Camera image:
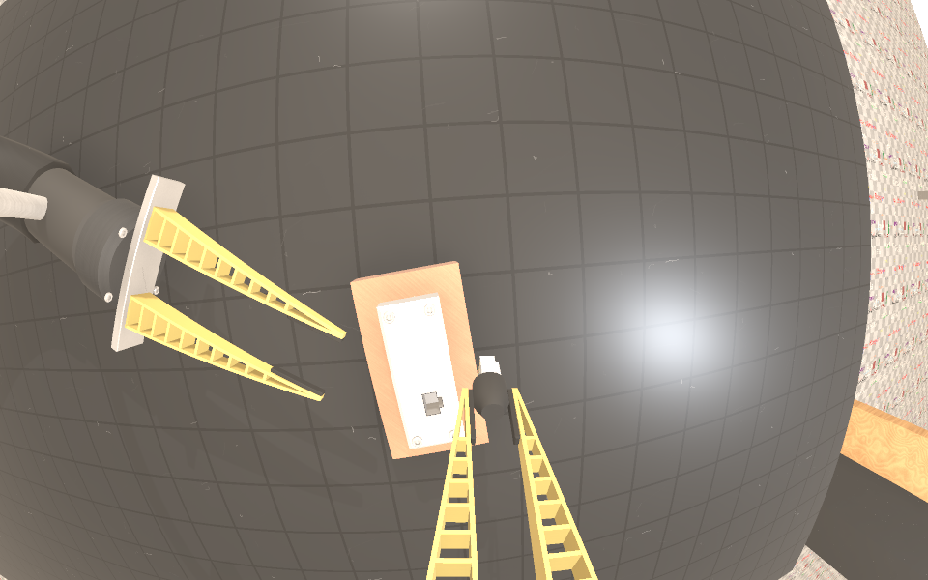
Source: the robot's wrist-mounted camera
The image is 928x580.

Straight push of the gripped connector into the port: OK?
Not yet. Tilt the gripped connector's rear end 7.4° to the right and 13.5° toward the viewer, pivoting on its tip. Turn it 10.6° anticlockwise, as seen from its rear end. Move the gripped connector 31 mm to the left and 19 mm away from the viewer. Then push it straight in.

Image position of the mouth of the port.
x=431, y=404

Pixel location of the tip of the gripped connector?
x=486, y=365

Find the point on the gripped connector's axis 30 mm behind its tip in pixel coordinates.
x=491, y=406

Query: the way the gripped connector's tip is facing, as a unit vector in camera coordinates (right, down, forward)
[-0.03, -0.37, 0.93]

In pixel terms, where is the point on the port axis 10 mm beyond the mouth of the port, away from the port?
x=431, y=412

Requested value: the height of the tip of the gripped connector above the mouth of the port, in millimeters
16 mm

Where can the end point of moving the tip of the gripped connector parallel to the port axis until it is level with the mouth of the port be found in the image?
x=481, y=356

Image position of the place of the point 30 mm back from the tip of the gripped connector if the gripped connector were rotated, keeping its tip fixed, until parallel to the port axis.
x=498, y=389
